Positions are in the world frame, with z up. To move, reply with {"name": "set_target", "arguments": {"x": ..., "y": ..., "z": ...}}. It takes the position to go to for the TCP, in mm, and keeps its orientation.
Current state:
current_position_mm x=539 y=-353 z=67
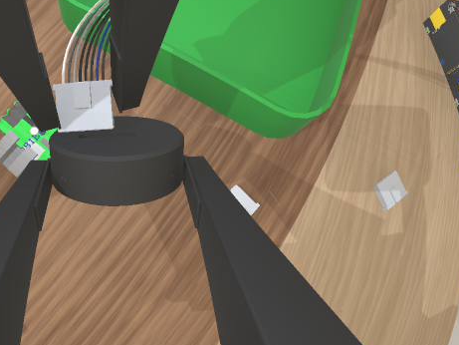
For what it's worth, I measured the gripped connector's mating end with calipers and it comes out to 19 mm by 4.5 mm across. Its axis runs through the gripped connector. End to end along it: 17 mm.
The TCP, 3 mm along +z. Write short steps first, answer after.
Now at x=539 y=-353 z=67
Move by x=0 y=0 z=3
x: 539 + 0 = 539
y: -353 + 0 = -353
z: 67 + 3 = 70
Answer: {"name": "set_target", "arguments": {"x": 539, "y": -353, "z": 70}}
